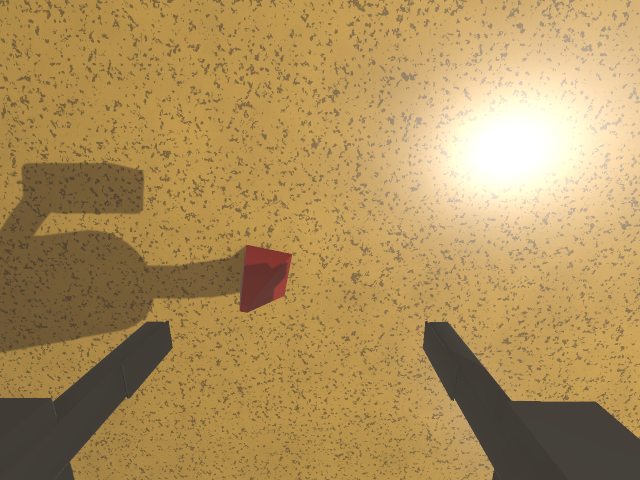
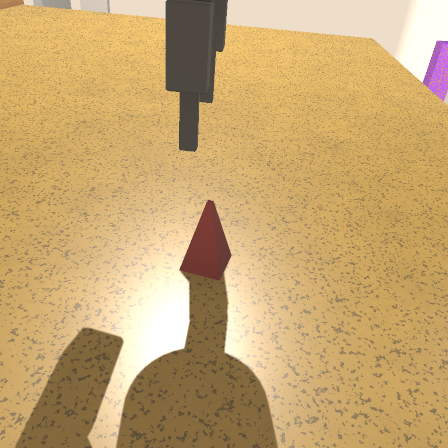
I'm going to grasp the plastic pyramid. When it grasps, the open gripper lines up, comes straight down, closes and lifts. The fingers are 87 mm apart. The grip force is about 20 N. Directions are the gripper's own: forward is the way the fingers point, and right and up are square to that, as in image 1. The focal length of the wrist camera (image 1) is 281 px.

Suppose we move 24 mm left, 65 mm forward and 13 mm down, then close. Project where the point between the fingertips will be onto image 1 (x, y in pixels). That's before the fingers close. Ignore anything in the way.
[266, 290]

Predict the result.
It's held firmly, and lifts cleanly.

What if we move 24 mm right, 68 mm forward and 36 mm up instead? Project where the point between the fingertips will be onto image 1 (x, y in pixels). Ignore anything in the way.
[350, 203]

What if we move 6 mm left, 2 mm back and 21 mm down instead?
[280, 390]
